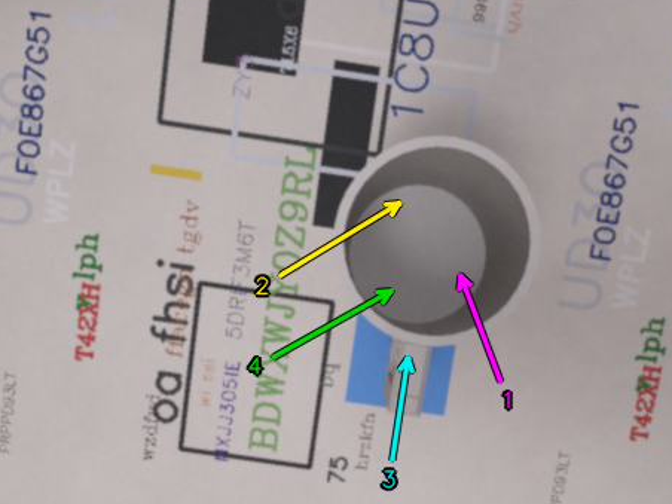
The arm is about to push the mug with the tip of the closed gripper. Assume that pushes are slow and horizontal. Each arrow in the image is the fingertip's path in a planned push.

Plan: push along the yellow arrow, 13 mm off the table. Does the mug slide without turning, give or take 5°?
No.
